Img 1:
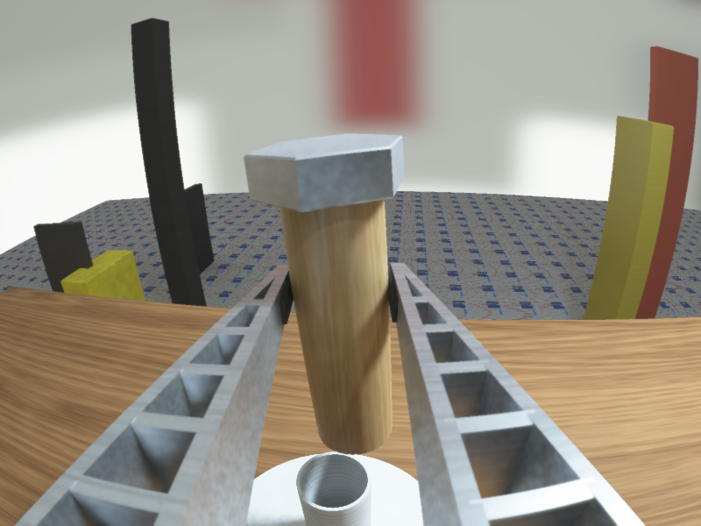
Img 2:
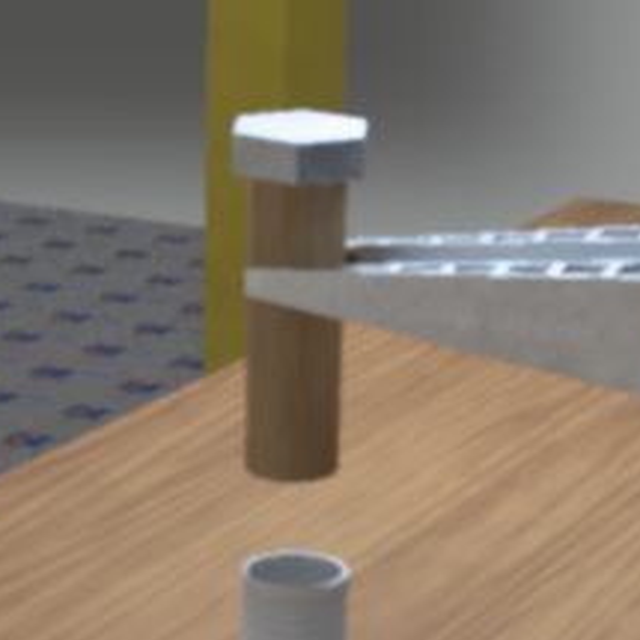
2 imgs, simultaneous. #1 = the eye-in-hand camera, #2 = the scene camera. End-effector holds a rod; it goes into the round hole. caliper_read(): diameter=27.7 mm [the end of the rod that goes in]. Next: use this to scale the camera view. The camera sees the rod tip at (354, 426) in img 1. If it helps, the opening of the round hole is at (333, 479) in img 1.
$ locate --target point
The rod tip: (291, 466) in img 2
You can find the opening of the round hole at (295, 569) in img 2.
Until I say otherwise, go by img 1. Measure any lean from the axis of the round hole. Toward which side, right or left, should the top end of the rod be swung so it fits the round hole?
right
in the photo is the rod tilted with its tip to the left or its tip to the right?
right
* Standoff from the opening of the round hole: 28.3 mm
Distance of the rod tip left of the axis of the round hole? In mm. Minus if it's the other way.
-9.9
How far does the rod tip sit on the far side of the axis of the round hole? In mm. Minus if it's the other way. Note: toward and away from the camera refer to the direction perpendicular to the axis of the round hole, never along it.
4.5
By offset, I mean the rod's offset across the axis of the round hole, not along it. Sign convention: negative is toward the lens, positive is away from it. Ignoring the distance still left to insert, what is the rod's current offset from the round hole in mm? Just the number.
4.5
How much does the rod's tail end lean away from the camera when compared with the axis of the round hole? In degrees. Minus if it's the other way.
0
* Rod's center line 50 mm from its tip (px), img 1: (342, 313)
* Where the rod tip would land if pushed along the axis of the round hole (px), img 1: (356, 469)
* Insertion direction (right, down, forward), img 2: [-0.02, 0.94, 0.35]
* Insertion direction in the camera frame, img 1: [0.04, 0.91, 0.40]
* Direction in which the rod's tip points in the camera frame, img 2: [-0.02, 0.92, 0.39]
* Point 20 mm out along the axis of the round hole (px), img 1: (330, 450)
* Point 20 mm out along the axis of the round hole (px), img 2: (297, 505)
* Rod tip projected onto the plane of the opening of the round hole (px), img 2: (289, 557)
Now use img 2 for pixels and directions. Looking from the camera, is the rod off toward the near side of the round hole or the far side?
Far side
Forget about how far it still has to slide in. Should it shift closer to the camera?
Yes
